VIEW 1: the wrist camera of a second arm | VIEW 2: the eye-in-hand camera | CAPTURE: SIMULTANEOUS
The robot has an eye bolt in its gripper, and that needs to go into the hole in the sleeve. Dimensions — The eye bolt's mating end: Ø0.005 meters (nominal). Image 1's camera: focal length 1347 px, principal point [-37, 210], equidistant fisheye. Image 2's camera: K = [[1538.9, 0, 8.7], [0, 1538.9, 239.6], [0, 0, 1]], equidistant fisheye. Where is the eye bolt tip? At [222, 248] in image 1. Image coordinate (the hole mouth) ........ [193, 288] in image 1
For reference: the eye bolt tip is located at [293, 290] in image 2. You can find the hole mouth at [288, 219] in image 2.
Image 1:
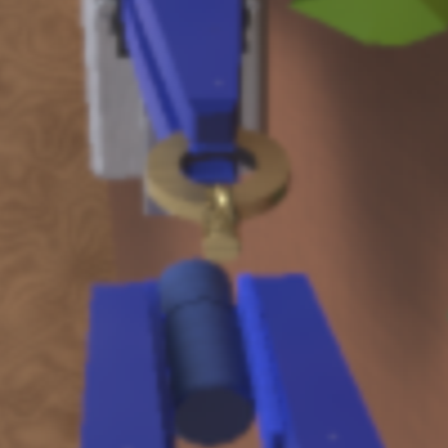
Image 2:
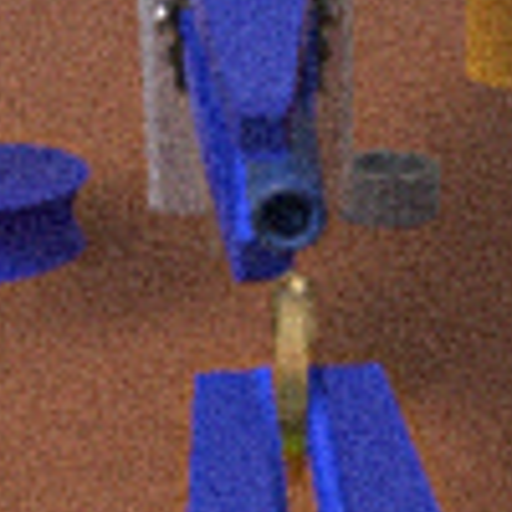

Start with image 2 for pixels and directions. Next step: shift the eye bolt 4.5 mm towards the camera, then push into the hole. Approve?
No. Tilt the eye bolt's back end 3 deg right and 4 deg towards the camera, pivoting on its tip. Then make that move, and slide it straight in.
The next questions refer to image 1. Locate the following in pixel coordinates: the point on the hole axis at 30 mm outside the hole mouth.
[173, 163]
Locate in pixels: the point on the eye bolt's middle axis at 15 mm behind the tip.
[218, 182]
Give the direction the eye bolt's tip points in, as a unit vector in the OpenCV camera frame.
[-0.12, 0.58, -0.81]
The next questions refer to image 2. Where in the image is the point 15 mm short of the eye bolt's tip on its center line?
[292, 372]
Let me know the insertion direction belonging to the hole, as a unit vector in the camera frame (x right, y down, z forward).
[0.12, -0.48, 0.87]
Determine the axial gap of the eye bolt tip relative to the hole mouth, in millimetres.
8.6 mm
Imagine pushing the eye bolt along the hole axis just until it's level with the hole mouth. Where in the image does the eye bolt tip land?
[290, 253]
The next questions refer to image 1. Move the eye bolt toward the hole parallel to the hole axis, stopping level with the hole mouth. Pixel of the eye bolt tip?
[230, 287]
